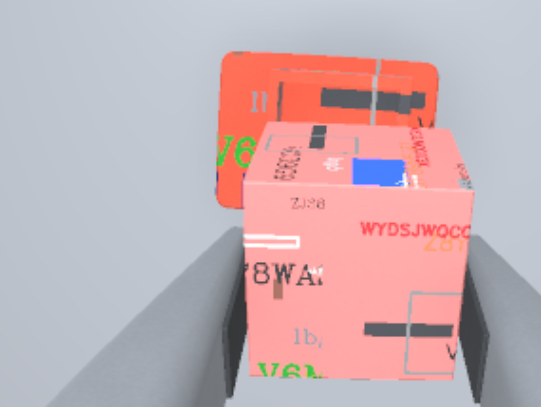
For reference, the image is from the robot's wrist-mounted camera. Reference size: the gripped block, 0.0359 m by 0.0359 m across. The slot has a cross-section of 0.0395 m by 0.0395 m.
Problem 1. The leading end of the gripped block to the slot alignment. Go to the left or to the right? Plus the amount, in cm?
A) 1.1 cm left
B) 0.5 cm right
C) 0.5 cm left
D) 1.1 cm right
A
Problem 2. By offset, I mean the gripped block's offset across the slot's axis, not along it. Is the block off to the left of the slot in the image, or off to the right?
It's off to the right.
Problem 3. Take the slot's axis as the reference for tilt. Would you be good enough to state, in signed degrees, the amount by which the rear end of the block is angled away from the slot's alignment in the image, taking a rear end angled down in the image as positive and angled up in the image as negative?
+11°
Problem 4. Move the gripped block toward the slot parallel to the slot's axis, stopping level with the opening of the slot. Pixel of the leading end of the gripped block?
(368, 154)
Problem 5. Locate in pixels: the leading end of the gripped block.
(354, 208)
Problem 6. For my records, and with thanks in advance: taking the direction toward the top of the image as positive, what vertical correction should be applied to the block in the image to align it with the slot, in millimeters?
+3 mm
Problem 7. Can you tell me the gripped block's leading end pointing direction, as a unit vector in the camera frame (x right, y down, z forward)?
[-0.11, -0.46, 0.88]
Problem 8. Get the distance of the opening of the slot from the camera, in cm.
24.7 cm
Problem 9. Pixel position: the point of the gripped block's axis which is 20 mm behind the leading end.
(354, 250)
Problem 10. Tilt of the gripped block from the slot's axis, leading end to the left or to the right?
left
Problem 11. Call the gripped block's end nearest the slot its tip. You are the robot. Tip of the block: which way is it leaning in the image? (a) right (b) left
b
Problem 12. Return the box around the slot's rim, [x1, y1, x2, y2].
[272, 81, 400, 209]
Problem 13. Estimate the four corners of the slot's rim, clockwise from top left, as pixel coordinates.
(278, 81), (400, 89), (391, 209), (272, 201)
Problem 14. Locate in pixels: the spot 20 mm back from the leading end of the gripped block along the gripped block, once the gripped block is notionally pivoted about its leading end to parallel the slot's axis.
(349, 230)
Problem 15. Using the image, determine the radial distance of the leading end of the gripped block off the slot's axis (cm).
1.1 cm
